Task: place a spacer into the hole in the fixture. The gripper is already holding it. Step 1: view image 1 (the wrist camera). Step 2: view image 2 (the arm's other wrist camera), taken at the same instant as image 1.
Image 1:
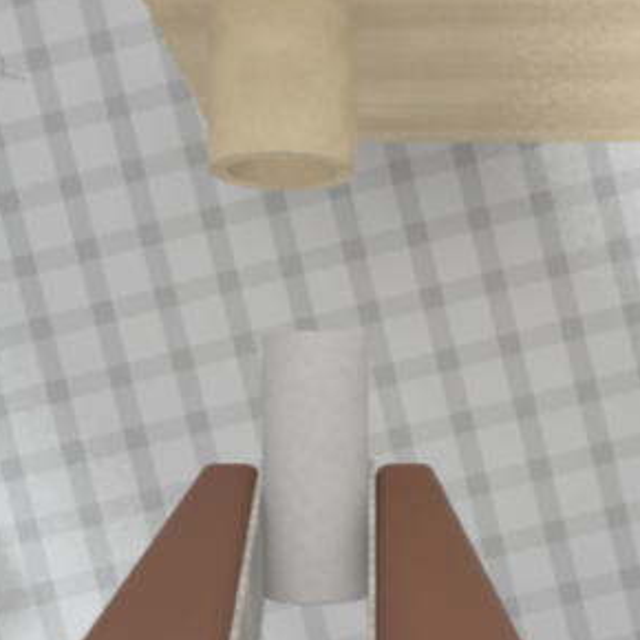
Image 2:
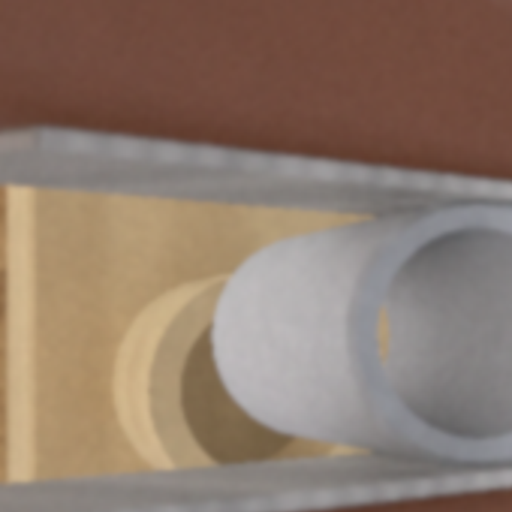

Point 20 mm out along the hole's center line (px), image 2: (361, 401)
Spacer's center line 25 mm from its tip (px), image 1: (317, 594)
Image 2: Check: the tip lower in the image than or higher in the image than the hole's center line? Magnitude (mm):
Higher, 3 mm
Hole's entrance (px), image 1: (282, 172)
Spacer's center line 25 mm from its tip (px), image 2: (478, 333)
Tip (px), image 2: (313, 336)
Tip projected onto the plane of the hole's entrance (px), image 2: (247, 335)
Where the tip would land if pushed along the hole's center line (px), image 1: (314, 168)
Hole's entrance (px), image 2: (270, 389)
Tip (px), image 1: (315, 336)
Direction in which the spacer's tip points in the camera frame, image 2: [-0.40, 0.01, 0.91]
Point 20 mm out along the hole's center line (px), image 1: (282, 378)
